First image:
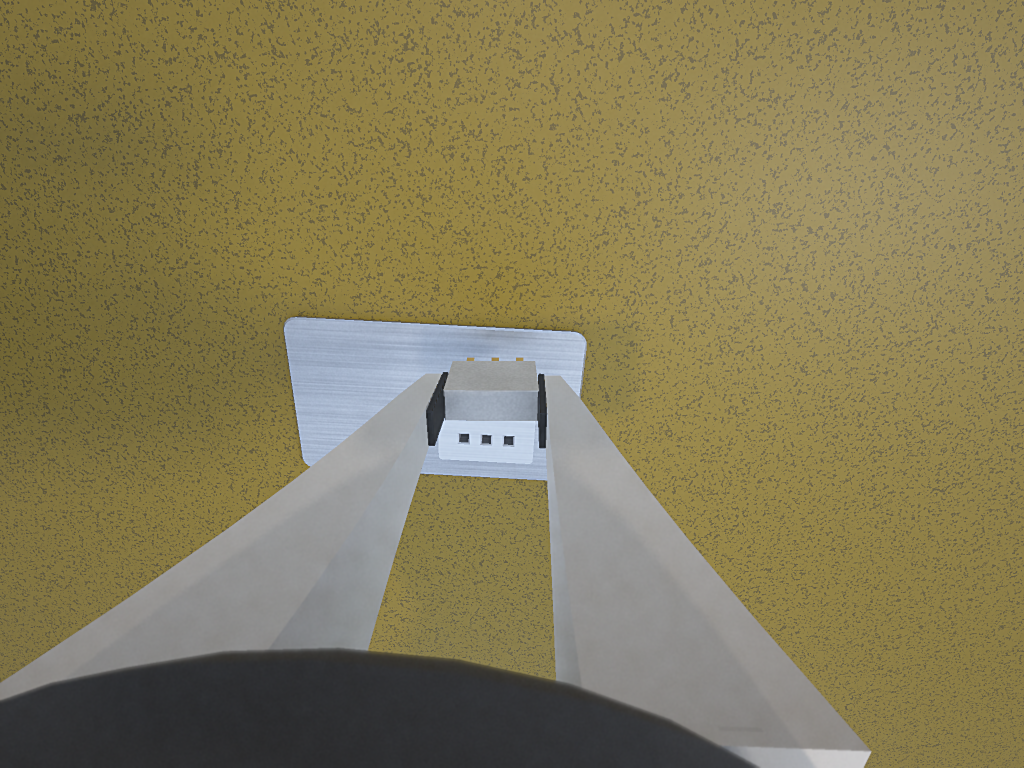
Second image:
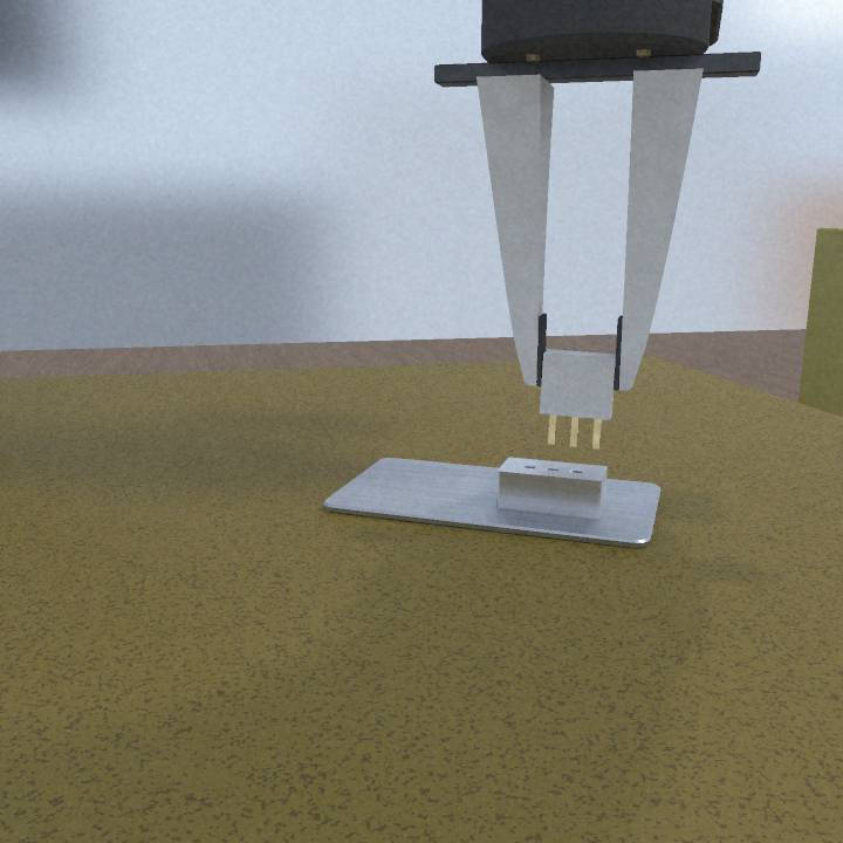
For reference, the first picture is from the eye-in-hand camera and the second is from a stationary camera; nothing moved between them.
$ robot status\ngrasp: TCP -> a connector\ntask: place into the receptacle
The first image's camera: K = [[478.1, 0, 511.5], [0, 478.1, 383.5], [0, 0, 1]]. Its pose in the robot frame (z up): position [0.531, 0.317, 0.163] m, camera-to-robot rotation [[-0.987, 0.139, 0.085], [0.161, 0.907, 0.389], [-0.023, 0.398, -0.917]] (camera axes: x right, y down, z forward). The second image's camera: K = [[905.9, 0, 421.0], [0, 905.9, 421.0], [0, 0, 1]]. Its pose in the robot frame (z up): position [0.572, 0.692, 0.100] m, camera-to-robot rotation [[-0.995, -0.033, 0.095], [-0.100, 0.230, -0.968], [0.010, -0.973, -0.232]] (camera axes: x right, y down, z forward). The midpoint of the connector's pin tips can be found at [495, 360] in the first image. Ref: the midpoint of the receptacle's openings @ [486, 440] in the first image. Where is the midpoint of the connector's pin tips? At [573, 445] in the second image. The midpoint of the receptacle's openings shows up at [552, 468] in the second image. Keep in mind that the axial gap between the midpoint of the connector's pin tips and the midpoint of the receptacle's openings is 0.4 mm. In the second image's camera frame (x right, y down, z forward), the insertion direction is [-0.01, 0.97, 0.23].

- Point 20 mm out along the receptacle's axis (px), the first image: [481, 471]
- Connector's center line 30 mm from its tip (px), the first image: [491, 399]
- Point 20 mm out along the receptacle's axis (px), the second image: [555, 409]
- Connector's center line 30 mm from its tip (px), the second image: [579, 364]
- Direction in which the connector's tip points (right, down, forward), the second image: [-0.03, 0.97, 0.24]
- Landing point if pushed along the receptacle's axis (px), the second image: [573, 446]
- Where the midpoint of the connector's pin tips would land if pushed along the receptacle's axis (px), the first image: [495, 360]

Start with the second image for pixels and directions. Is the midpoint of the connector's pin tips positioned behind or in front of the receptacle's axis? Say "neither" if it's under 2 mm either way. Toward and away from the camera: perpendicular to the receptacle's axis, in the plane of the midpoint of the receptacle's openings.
Behind

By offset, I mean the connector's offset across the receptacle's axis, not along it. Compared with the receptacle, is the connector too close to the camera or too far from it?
Too far

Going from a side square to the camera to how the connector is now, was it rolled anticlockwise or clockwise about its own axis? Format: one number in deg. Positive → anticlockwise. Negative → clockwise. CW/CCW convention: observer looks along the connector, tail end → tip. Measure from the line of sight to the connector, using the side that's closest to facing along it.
-5.0
